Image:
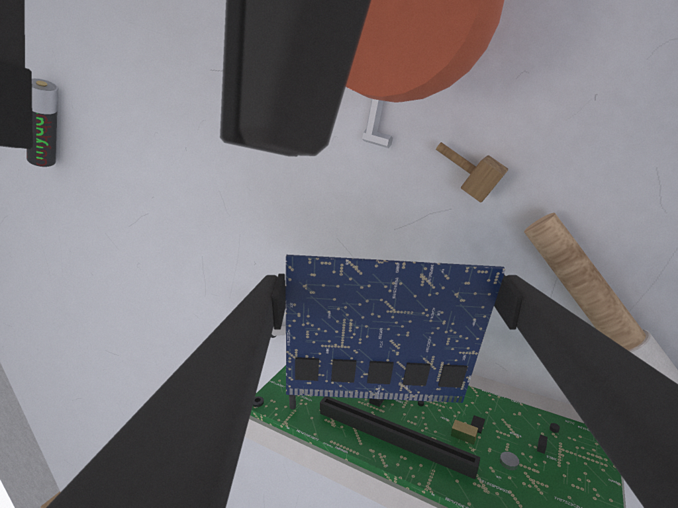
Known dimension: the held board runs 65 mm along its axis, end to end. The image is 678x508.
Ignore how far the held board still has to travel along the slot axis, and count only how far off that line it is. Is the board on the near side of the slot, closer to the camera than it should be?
Yes
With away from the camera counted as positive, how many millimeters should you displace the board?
12.3 mm
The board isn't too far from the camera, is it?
No, it isn't.
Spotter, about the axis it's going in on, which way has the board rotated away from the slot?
Counterclockwise
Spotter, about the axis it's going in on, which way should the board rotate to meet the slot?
Clockwise
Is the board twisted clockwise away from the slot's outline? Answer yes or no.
No
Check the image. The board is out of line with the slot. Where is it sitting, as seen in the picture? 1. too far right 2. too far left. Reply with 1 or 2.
2
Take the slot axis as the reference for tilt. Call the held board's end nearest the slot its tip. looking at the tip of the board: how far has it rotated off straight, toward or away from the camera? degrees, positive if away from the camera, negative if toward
+7.3°
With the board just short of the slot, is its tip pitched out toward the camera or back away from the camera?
Back away from the camera
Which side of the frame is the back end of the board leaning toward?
Right
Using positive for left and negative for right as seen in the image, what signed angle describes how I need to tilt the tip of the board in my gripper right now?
-4.4°
